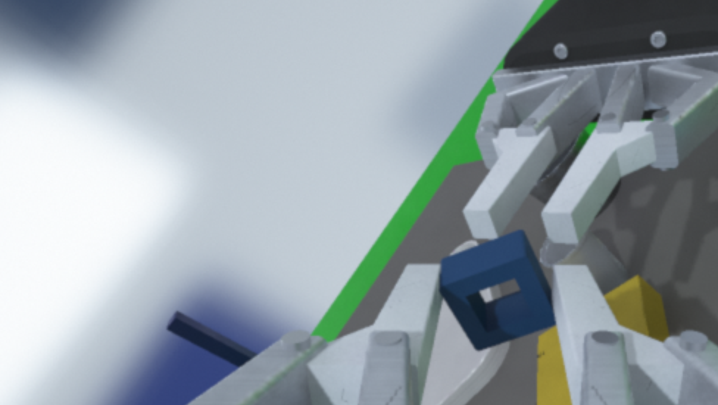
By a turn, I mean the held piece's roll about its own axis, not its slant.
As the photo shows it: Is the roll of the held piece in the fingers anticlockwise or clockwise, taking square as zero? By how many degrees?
23° anticlockwise
